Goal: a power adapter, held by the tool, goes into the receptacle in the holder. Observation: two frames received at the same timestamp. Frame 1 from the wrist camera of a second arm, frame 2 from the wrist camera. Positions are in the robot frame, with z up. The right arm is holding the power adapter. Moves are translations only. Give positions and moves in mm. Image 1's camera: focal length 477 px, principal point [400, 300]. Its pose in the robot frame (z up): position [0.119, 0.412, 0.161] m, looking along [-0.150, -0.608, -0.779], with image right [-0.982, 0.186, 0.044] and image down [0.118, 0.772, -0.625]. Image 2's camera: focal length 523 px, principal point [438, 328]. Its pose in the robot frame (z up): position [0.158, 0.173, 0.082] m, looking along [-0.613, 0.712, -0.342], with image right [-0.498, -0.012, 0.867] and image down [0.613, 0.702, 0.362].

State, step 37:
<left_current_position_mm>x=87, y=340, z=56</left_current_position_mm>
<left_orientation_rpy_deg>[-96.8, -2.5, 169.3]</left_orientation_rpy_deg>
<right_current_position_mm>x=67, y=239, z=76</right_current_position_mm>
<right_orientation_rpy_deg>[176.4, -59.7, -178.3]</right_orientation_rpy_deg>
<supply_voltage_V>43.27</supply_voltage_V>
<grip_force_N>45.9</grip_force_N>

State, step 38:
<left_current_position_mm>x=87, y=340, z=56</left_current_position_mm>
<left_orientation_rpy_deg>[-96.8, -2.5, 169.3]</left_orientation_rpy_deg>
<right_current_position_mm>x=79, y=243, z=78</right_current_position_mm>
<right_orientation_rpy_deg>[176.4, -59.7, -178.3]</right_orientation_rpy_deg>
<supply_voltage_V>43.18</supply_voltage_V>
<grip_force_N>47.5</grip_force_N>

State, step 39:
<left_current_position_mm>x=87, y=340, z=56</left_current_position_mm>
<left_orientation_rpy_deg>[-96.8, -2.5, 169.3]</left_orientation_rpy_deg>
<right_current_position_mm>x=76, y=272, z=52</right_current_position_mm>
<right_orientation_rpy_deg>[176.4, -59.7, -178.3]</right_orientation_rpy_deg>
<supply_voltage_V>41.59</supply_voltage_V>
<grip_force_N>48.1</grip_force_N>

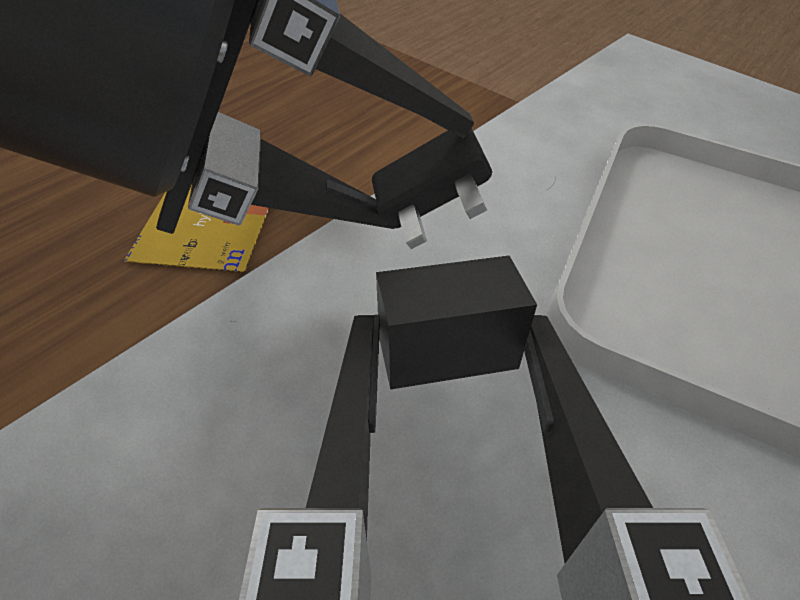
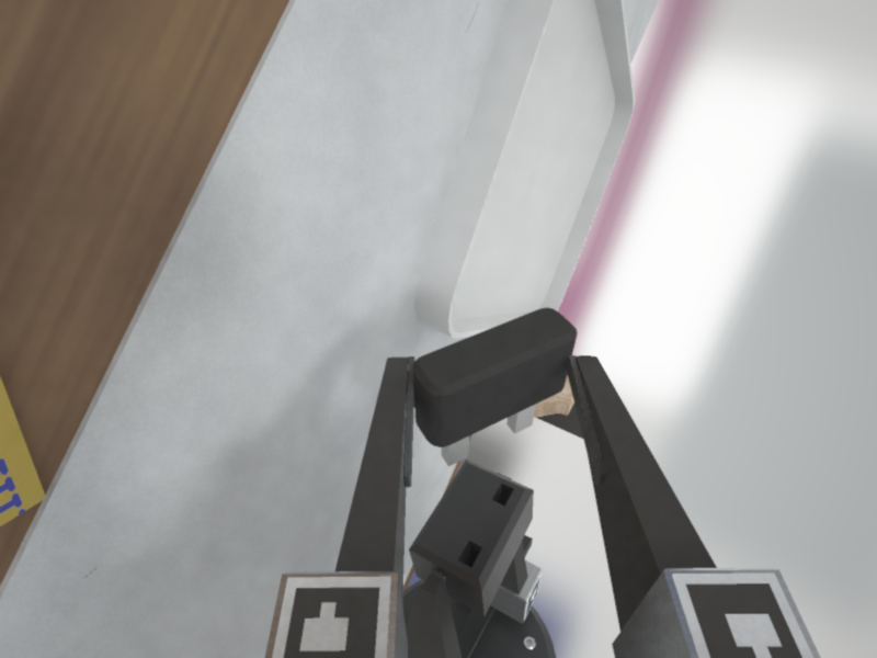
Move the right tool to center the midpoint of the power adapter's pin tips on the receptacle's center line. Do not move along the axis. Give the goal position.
x=86, y=272, z=55
